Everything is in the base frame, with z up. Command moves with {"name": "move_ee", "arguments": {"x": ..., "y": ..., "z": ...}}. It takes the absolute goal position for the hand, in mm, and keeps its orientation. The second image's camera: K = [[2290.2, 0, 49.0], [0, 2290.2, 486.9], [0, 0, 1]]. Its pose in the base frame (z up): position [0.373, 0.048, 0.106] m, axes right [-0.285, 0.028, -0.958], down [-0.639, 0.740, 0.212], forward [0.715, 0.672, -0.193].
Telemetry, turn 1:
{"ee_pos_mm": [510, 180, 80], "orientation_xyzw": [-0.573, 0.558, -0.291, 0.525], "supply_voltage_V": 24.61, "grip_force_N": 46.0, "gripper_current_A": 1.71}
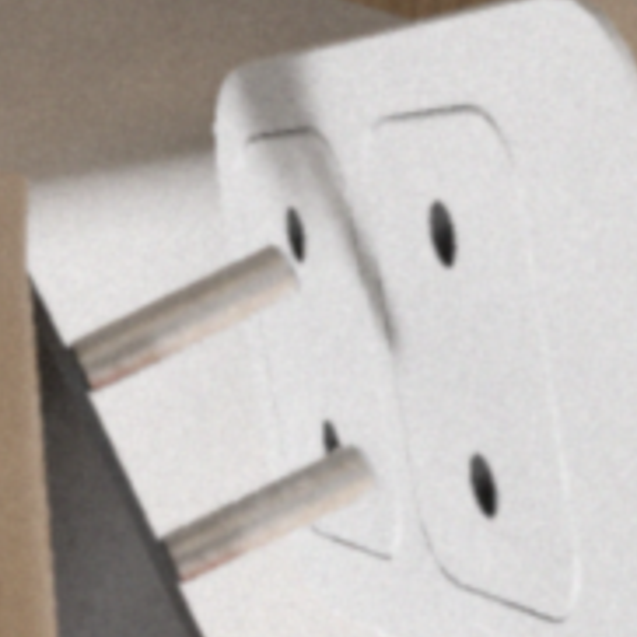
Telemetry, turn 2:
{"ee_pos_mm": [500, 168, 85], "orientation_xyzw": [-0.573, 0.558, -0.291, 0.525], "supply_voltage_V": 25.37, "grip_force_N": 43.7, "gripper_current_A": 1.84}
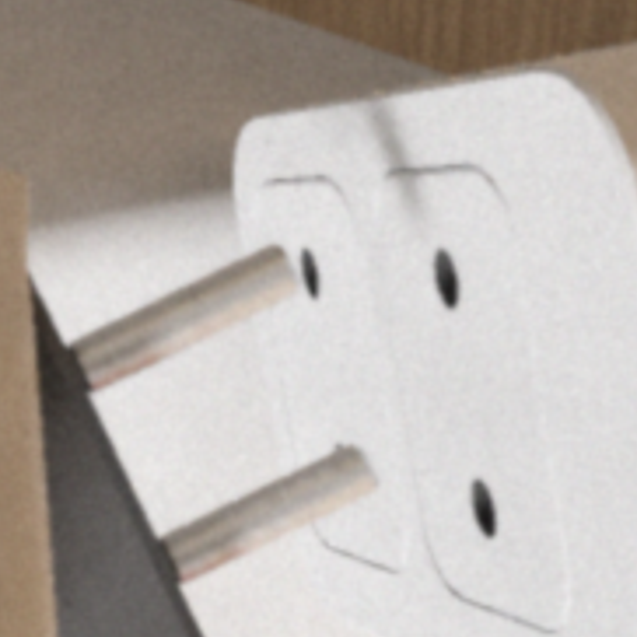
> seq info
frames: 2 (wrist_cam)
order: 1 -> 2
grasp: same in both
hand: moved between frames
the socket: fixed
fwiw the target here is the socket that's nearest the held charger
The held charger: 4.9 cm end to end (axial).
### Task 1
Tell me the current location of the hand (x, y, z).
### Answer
[500, 168, 85]

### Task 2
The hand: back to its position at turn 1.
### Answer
{"name": "move_ee", "arguments": {"x": 510, "y": 180, "z": 80}}
